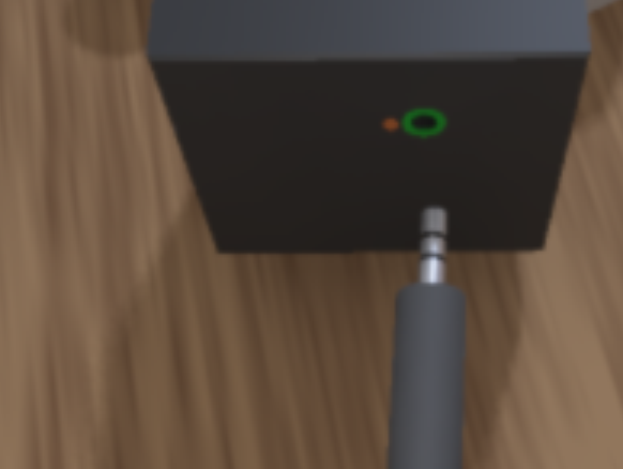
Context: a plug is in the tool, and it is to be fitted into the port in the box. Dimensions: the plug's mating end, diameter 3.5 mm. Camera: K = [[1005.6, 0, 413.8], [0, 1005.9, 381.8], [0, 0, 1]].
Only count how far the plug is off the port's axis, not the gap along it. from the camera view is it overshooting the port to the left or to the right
to the right
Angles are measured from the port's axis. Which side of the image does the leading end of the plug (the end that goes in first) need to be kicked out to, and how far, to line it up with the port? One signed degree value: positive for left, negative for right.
3°
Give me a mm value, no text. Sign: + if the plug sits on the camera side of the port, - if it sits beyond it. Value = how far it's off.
-7.6
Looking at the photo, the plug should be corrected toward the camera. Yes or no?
Yes
